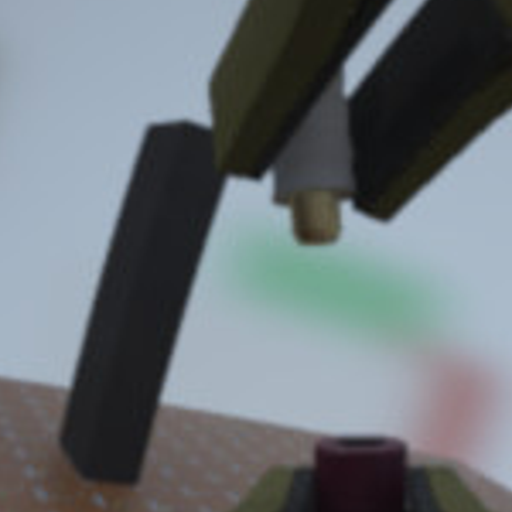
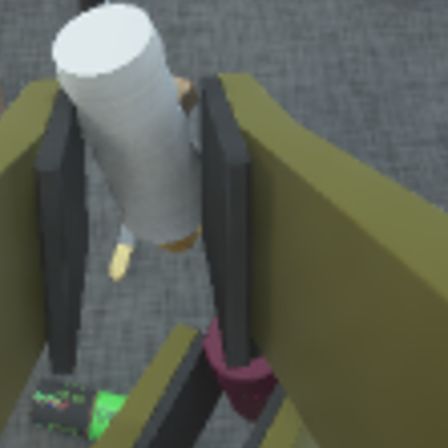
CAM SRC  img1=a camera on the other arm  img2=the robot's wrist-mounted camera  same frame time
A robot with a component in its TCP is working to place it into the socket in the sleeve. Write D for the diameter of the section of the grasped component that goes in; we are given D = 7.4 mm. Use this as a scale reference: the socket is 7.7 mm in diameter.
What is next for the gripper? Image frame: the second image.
Swing the component's back end 8° towards the camera, pivoting on its tip. Move the component 3.3 mm right and 5.3 mm towards the camera. Then push it straight in.
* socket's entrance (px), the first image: (360, 442)
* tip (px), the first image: (318, 242)
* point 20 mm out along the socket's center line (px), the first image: (360, 308)
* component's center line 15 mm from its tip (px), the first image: (309, 146)
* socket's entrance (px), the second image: (246, 340)
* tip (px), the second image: (179, 235)
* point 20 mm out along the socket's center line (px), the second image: (226, 288)
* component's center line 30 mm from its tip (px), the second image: (119, 83)
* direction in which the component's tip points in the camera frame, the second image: [0.25, 0.65, 0.72]
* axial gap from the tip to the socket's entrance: 29.9 mm
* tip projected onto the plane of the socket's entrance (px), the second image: (216, 320)
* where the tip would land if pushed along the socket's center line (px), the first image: (319, 441)
